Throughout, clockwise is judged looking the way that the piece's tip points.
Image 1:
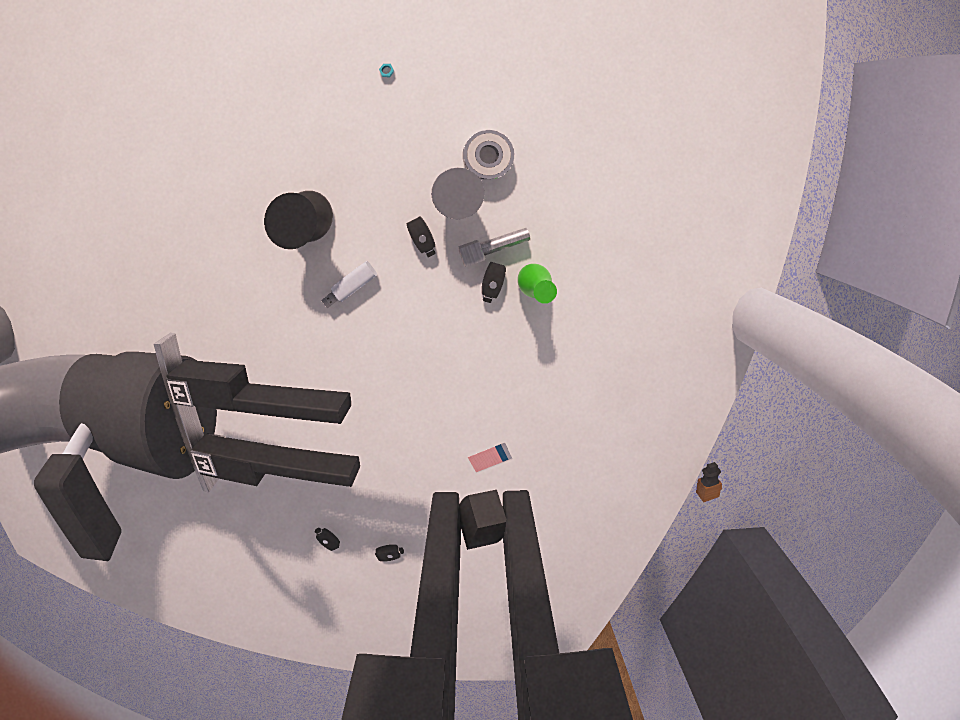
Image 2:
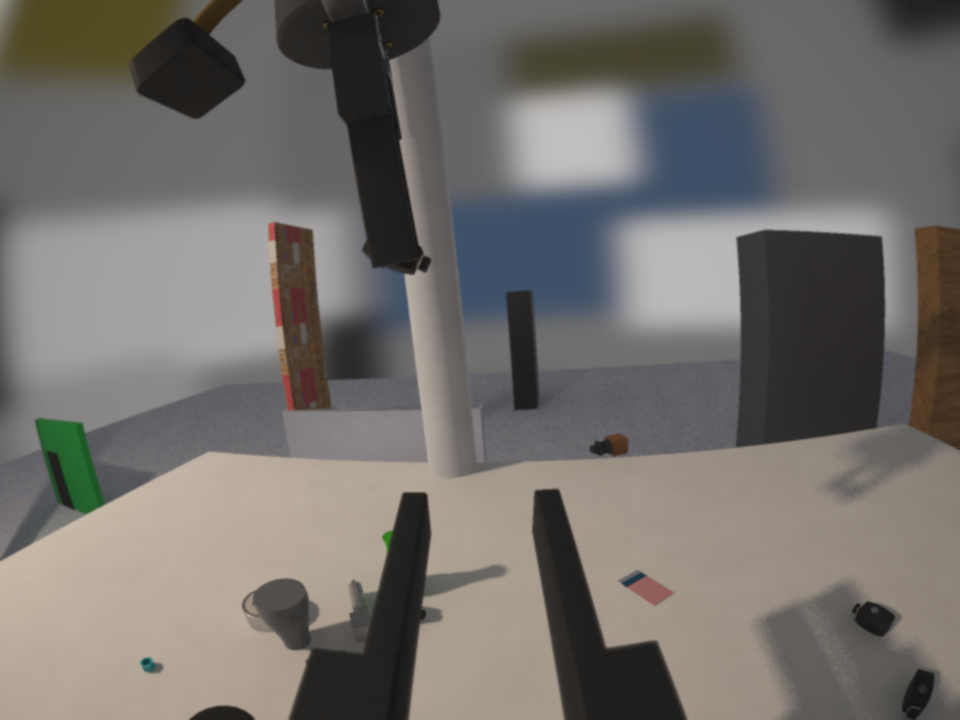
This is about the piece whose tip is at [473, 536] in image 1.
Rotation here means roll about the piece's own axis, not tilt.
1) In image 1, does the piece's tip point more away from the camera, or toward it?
Away
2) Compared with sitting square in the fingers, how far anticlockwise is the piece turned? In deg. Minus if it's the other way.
15
